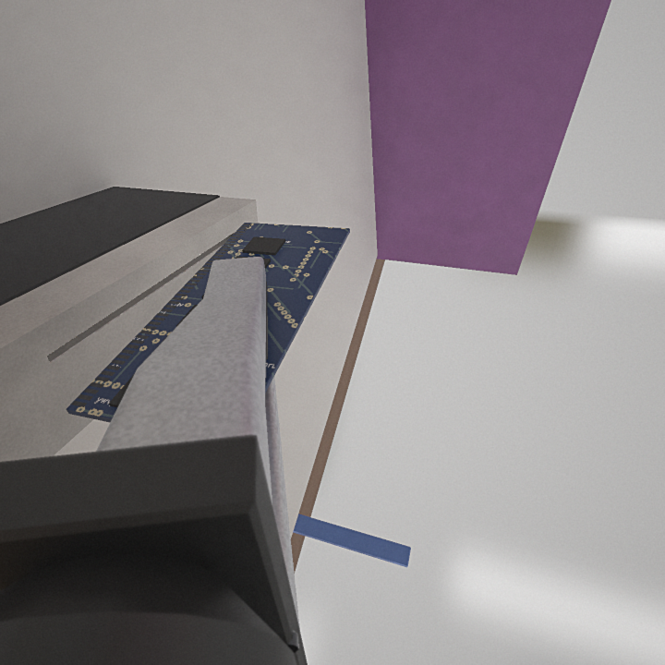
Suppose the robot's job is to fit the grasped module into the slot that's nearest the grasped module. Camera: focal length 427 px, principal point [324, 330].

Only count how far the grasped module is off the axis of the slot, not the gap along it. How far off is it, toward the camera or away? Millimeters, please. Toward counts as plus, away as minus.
+10.5 mm
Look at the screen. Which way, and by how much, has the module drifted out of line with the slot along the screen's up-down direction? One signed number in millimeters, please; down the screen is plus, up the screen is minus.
+3.5 mm
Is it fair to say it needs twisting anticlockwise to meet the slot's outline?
No
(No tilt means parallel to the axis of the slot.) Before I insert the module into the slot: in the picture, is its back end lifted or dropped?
Lifted
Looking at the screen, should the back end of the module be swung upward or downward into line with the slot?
downward
